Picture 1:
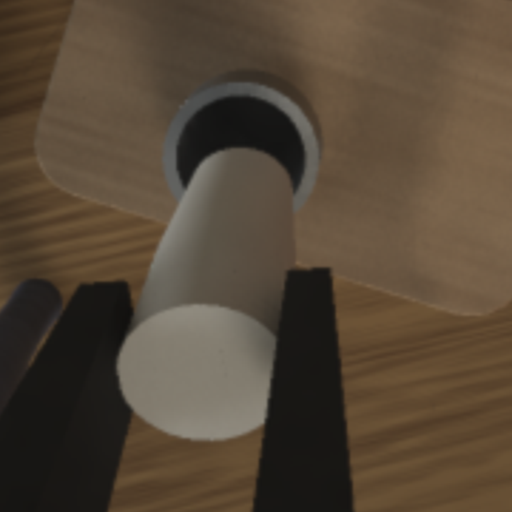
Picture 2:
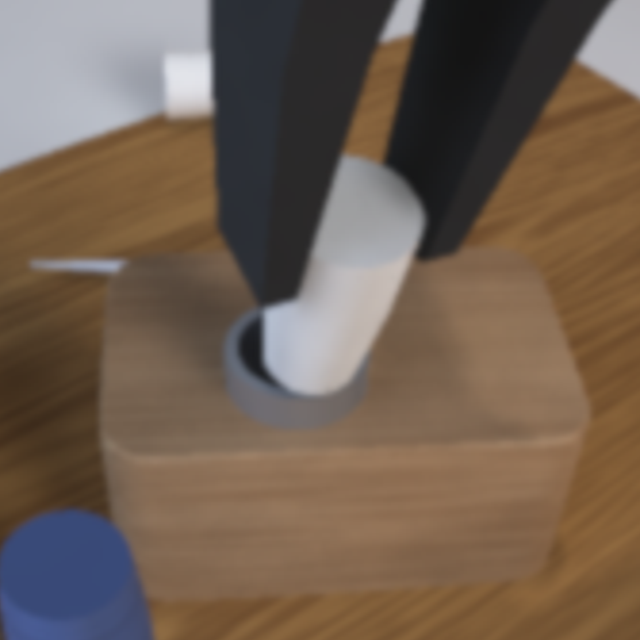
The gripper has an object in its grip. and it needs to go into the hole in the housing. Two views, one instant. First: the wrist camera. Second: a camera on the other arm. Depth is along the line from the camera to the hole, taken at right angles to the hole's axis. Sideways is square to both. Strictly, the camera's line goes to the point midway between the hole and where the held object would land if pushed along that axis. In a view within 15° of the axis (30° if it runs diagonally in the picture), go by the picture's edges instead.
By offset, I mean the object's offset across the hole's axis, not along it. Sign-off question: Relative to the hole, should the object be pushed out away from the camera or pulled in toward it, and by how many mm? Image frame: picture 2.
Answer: Out away from the camera, 4.1 mm
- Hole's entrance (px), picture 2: x=297, y=347
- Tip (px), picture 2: x=310, y=354
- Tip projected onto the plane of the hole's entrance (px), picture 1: x=243, y=186
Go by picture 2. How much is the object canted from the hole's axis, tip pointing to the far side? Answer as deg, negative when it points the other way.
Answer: 12
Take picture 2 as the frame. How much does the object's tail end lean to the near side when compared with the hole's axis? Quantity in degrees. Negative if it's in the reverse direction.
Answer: 12
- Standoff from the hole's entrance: 2.2 mm
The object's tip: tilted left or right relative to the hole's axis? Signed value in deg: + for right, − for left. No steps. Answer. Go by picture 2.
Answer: -7
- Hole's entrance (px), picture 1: x=240, y=158
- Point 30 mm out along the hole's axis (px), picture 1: x=206, y=236
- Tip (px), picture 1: x=241, y=191
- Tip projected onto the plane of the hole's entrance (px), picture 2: x=310, y=363
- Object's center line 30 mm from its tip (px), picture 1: x=214, y=325
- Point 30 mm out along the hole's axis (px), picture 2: x=303, y=211
